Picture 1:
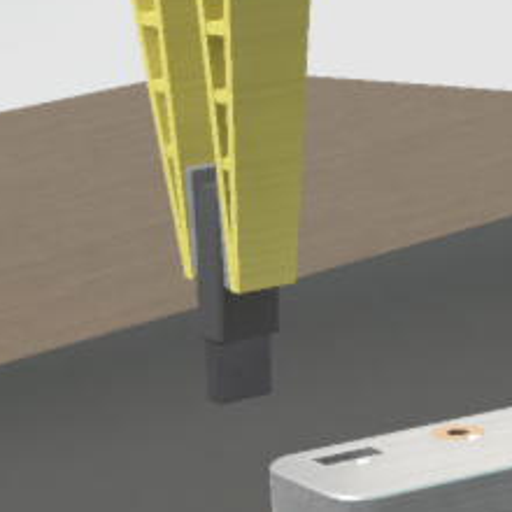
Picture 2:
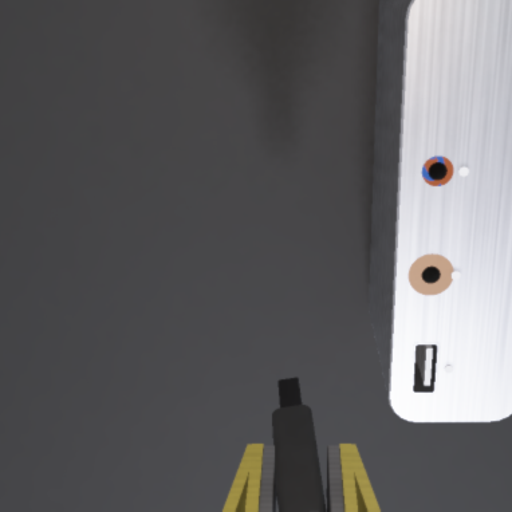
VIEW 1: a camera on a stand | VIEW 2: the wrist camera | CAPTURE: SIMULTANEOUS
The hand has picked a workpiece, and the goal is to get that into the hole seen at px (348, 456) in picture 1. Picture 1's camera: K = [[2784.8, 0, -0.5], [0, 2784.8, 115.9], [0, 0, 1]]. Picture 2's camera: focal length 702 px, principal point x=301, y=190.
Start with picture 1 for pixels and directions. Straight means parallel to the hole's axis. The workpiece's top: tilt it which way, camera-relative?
Away from the camera.
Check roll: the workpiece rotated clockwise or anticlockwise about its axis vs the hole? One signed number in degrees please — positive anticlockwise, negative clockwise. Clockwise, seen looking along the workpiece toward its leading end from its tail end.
7
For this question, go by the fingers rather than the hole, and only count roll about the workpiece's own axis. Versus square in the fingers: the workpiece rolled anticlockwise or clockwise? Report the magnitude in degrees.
Anticlockwise, 7 degrees
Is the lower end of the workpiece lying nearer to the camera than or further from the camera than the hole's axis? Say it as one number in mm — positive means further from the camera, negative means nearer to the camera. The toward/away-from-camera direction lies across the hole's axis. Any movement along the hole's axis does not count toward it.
24
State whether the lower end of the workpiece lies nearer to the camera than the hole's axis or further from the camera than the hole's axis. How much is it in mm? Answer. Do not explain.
Further, 24 mm
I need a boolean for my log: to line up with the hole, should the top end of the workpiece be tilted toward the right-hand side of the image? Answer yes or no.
no
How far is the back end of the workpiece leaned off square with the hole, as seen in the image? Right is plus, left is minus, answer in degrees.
3°
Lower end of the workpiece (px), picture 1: x=239, y=396
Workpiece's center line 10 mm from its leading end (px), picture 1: x=238, y=344
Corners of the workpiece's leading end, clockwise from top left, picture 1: x=206, y=399, x=257, y=387, x=272, y=393, x=220, y=405
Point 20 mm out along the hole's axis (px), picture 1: x=341, y=347
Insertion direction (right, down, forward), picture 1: [0.08, 0.98, 0.15]
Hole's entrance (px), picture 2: x=425, y=368
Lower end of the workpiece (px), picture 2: x=291, y=401
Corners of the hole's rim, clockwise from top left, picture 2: x=415, y=344, x=437, y=344, x=434, y=392, x=412, y=392
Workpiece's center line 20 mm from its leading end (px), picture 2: x=297, y=461
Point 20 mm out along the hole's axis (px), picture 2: x=443, y=424
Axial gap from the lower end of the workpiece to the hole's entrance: 6 mm
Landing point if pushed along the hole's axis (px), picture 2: x=291, y=386
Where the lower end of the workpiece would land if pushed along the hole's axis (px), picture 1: x=241, y=425
